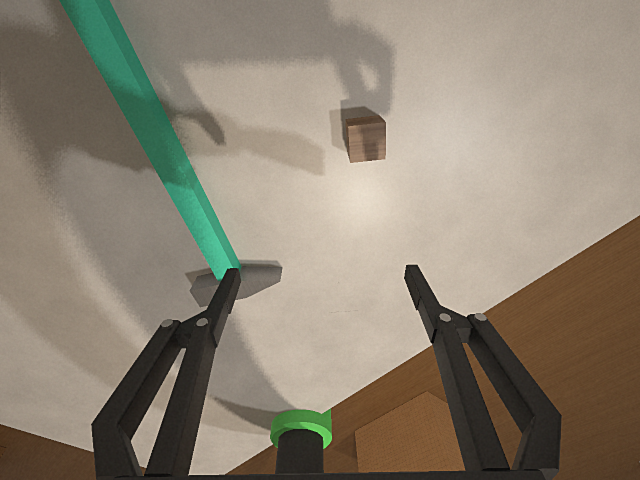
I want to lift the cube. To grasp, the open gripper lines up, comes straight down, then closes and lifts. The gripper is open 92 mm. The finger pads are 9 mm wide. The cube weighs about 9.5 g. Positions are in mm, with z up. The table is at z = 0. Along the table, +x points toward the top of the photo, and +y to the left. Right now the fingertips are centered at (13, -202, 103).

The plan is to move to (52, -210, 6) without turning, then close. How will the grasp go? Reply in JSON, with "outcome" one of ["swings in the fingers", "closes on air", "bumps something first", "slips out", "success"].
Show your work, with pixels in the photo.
Open fingertips: (270, 155) and (390, 152)
Their height above the table: 6 mm
Way in: clear.
The fingers overlap it by 19 mm from their tips.
They meet a corner or a slope.
That's too steep for friction to hold.
Answer: {"outcome": "slips out"}

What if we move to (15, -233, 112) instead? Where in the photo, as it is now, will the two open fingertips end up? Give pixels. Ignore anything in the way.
(293, 282) and (466, 279)

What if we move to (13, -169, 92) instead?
(188, 262) and (343, 259)

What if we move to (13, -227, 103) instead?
(284, 274) and (449, 271)

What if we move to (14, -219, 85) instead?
(273, 254) and (424, 251)

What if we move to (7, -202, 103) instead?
(241, 283) and (403, 280)

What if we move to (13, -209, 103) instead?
(252, 274) and (417, 271)

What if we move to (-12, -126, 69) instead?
(147, 272) and (278, 269)

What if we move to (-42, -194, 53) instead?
(252, 289) and (367, 286)
